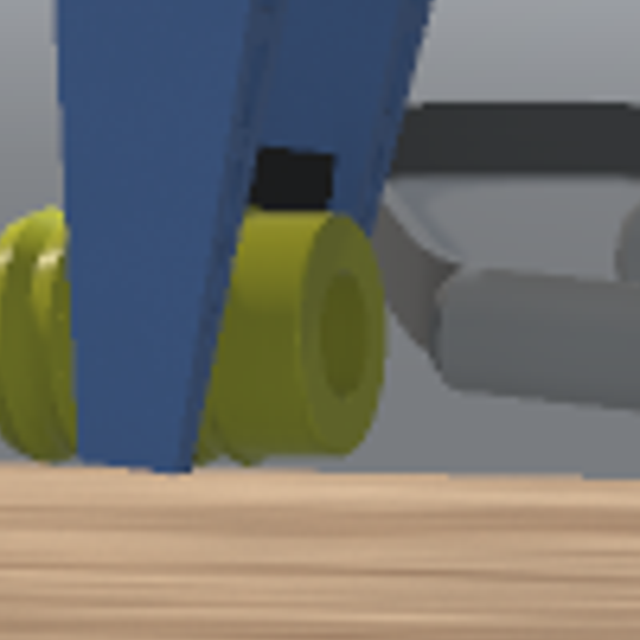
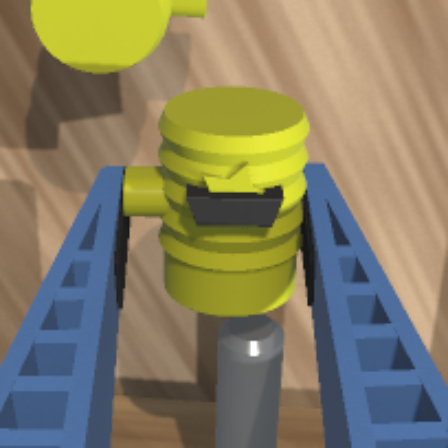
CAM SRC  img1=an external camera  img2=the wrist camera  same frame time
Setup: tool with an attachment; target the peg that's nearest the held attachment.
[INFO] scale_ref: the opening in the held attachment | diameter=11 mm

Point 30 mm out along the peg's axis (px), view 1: (114, 291)
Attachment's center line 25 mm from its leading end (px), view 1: (69, 336)
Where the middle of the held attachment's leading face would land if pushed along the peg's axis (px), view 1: (427, 344)
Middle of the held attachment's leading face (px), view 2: (229, 283)
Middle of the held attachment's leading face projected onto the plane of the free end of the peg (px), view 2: (228, 321)
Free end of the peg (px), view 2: (251, 326)
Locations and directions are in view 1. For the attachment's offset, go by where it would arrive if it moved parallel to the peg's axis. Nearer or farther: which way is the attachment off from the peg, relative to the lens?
Nearer
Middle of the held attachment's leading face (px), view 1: (344, 335)
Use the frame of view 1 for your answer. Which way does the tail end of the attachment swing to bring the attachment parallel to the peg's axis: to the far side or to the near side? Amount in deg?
Near side, 1°
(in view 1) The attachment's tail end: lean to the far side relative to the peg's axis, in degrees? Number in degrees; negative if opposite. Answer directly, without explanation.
1
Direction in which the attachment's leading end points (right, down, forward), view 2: [-0.02, 0.91, 0.42]
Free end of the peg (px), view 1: (444, 326)
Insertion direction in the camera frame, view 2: [-0.02, 0.86, 0.51]
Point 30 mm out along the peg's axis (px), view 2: (259, 162)
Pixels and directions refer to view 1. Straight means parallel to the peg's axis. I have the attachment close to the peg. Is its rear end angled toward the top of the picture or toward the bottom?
Bottom
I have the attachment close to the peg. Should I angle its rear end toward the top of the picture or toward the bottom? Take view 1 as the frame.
Top
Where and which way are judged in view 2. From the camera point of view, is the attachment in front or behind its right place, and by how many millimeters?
Behind, 1.1 mm
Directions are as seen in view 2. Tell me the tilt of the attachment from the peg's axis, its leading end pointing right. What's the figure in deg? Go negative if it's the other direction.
0
